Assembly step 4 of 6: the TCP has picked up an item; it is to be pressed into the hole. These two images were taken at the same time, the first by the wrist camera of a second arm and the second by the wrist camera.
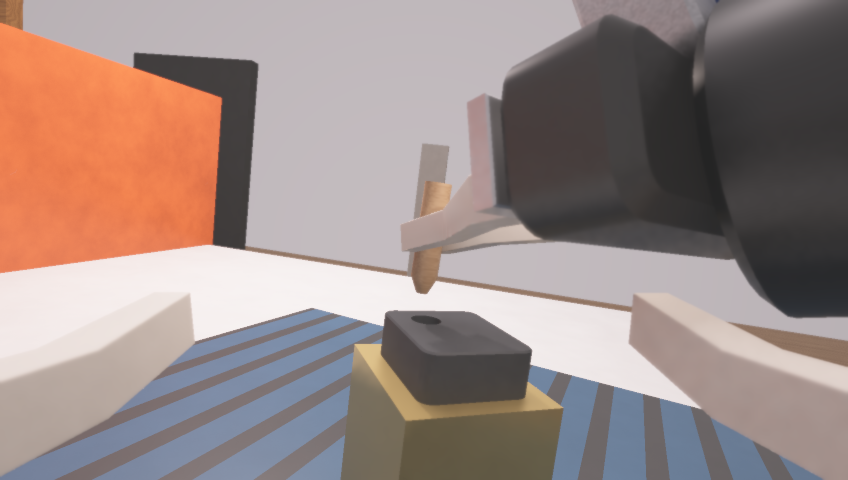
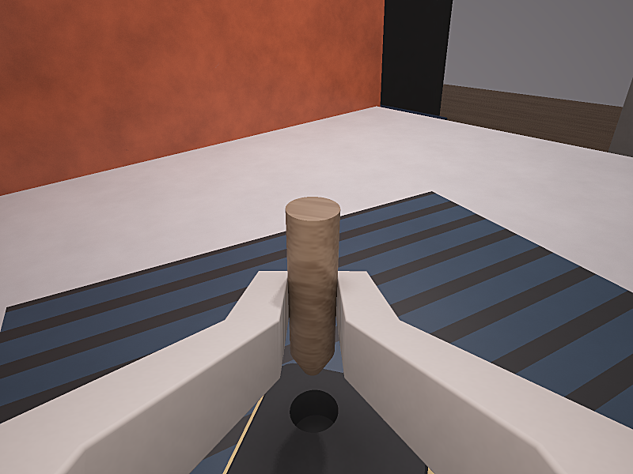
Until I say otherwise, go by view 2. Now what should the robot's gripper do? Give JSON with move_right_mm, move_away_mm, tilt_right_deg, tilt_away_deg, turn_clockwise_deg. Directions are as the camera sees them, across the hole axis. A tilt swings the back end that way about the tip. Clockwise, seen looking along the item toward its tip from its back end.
{"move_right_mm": -0.2, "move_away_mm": -4.9, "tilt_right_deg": -2, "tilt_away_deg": 0, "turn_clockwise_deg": 0}
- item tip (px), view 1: [421, 292]
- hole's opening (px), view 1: [426, 319]
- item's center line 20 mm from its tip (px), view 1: [428, 245]
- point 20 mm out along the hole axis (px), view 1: [431, 272]
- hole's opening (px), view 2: [314, 410]
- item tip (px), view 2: [312, 368]
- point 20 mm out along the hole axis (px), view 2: [310, 355]
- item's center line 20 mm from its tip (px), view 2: [312, 308]
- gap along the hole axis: 10.2 mm
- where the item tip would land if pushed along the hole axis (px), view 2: [313, 394]
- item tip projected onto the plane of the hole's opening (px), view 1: [418, 316]
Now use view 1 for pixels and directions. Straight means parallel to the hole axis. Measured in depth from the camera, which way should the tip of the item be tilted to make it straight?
Away from the camera
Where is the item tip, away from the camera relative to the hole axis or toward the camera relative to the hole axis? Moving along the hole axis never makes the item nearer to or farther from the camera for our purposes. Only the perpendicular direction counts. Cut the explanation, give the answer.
away
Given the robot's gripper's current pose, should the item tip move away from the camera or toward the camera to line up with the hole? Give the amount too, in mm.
3.7 mm toward
